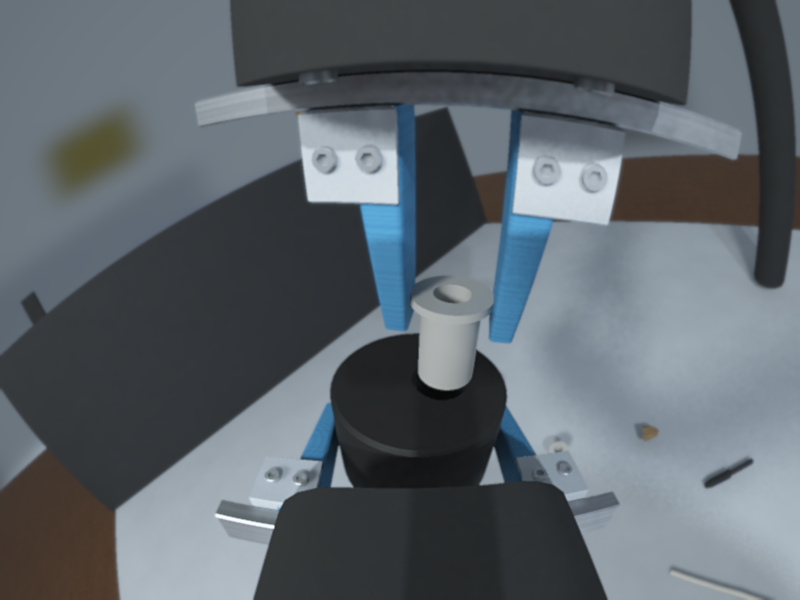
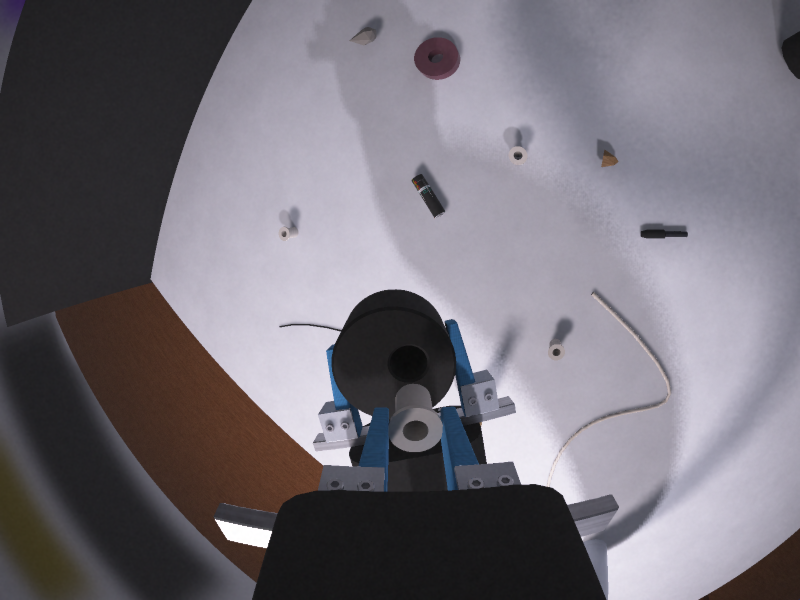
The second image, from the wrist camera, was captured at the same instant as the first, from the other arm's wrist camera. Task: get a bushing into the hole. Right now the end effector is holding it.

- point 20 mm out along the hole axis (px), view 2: [410, 385]
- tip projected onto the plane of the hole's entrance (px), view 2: [411, 385]
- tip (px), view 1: [445, 371]
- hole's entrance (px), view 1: [441, 379]
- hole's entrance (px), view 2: [408, 363]
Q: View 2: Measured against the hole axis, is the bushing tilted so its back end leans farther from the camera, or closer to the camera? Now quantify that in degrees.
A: 0°
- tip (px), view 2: [413, 399]
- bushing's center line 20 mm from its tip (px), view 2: [415, 426]
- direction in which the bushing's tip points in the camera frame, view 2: [0.00, -0.19, 0.98]
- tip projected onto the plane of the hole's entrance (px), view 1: [441, 403]
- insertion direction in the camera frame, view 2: [0.00, -0.19, 0.98]
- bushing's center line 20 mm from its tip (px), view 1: [451, 304]
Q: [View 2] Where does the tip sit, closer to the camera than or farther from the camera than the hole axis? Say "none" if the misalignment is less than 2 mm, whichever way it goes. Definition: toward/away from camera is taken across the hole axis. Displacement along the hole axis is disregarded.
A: farther
